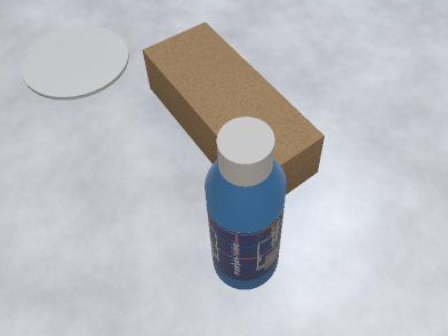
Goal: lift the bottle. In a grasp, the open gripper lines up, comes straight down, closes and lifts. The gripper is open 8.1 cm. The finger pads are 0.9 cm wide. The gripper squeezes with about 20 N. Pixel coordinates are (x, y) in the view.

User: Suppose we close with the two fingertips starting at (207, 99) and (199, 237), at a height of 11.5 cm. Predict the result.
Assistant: It slips out as the fingers close.
